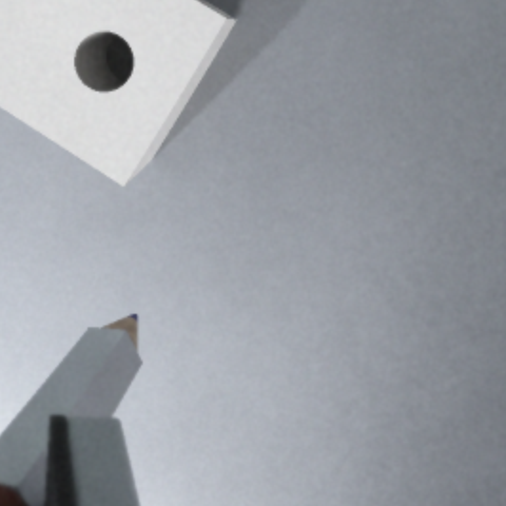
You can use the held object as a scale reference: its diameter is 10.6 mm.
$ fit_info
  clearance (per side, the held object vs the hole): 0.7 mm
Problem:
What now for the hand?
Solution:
Shift the held object 13.0 mm to the left and 39.9 mm toward the top of the picture. Then slide it straight in.
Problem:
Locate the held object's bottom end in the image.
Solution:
(134, 316)
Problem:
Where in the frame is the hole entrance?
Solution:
(104, 61)
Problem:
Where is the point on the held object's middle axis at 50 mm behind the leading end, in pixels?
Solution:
(59, 427)
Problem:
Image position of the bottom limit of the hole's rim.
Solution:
(103, 92)
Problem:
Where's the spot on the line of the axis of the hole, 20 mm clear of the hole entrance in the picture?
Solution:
(84, 65)
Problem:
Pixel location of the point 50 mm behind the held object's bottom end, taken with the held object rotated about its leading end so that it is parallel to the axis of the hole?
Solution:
(69, 428)
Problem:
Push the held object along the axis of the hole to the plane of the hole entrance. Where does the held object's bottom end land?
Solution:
(165, 262)
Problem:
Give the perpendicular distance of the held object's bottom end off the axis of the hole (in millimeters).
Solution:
42.0 mm
